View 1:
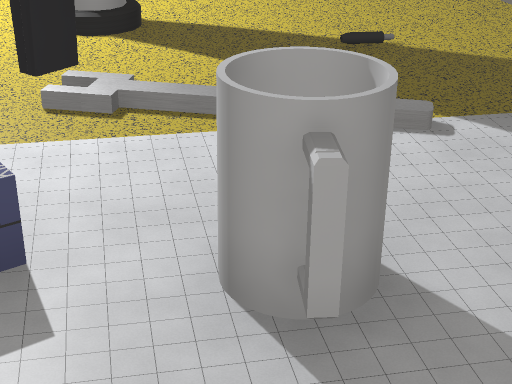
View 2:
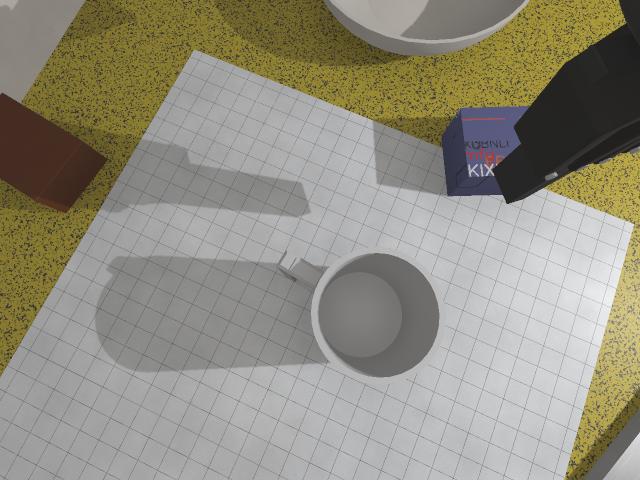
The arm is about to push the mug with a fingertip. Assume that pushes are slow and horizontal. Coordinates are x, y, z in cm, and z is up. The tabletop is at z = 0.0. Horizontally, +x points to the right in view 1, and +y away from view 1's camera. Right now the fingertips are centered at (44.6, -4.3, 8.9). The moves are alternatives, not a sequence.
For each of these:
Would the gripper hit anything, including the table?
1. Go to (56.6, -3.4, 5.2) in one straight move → Yes.
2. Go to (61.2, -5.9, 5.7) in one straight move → Yes.
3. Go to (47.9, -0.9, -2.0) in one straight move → Yes.
